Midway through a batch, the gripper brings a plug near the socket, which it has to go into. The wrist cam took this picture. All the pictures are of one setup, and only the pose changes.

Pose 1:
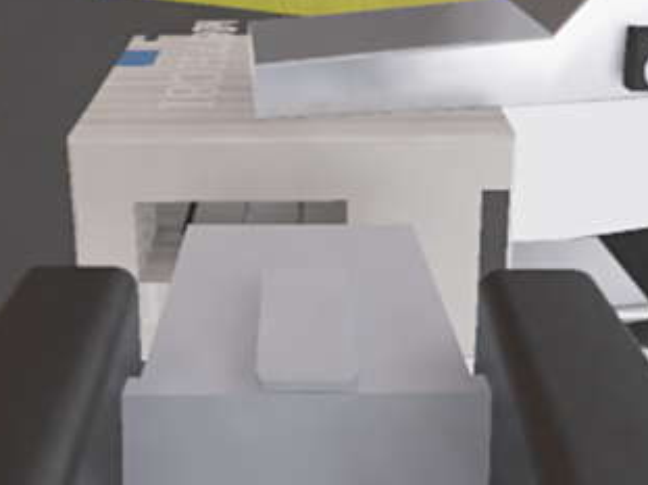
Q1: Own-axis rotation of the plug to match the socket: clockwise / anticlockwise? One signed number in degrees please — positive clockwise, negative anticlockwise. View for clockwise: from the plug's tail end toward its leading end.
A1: -1
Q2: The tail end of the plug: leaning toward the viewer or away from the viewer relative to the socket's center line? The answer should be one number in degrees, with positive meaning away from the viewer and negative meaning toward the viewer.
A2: -9
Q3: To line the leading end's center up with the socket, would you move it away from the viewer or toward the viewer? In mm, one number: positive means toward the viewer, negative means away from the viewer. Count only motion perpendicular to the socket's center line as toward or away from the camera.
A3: -1.9
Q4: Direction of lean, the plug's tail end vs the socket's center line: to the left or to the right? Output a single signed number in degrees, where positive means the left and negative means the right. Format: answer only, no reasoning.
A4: -1

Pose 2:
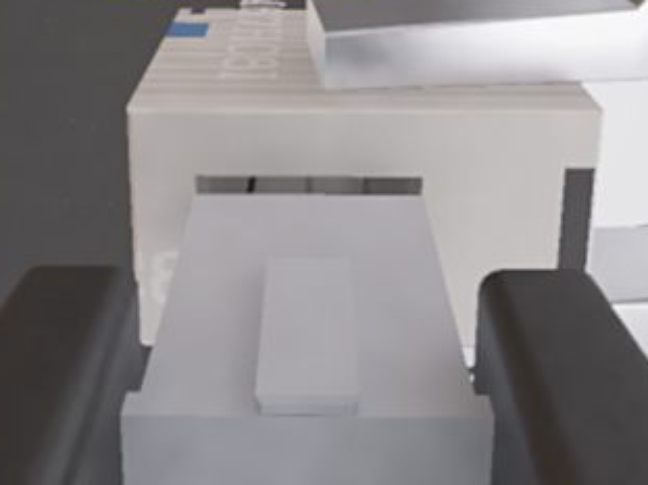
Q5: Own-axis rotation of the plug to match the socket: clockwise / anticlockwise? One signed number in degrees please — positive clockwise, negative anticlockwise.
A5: 0
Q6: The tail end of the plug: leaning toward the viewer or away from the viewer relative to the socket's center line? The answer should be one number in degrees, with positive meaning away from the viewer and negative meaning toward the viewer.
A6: 0
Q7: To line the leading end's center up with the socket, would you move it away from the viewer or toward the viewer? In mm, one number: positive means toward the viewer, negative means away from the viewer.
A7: 0.0
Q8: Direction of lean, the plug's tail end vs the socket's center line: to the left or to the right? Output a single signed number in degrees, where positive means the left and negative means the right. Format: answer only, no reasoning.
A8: 0

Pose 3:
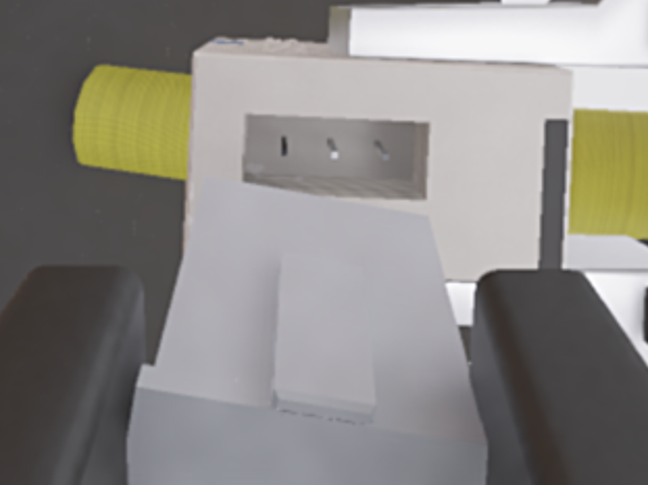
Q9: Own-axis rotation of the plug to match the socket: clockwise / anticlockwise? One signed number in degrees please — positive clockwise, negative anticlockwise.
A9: -8
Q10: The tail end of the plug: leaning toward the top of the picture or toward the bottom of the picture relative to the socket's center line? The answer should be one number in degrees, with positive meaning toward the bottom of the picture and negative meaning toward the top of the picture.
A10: +15
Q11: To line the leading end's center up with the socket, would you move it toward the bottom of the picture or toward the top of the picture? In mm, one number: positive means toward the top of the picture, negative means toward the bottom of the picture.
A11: +3.6
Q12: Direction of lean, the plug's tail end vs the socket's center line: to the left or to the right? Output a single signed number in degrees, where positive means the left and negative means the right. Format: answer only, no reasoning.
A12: +2
